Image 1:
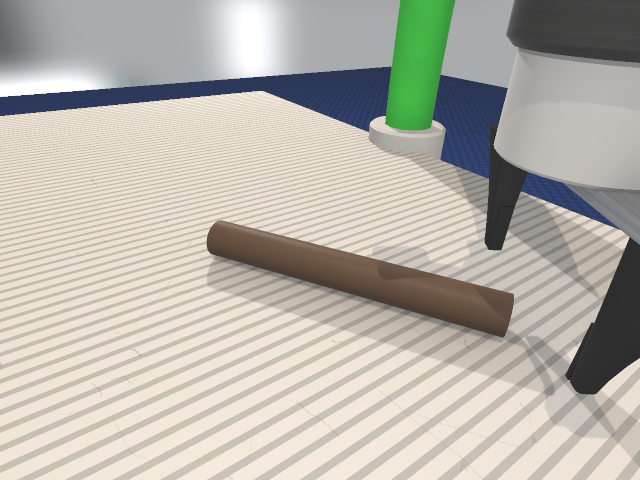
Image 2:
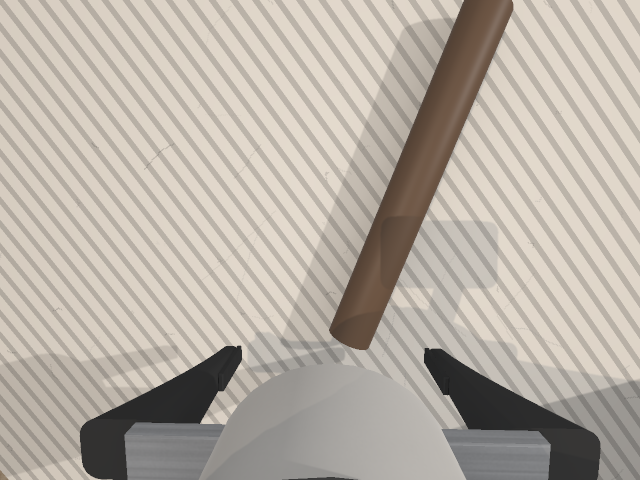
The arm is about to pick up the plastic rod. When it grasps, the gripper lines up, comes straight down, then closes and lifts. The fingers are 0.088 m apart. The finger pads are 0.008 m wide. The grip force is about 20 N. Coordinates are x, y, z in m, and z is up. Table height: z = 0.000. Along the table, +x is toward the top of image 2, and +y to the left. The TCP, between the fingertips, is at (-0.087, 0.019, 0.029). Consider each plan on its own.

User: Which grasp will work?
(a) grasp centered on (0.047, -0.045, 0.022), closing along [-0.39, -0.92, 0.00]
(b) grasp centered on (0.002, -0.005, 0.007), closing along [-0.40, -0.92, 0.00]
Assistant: (b)

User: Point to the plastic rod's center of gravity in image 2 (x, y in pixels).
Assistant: (414, 182)
